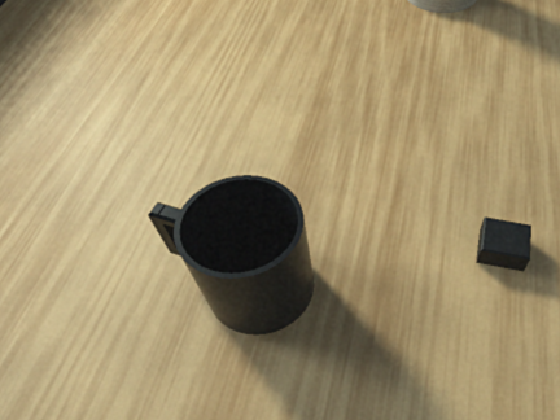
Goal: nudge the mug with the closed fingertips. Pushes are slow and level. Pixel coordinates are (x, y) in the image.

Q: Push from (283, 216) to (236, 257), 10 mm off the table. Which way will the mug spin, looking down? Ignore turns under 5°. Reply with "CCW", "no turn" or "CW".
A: CCW
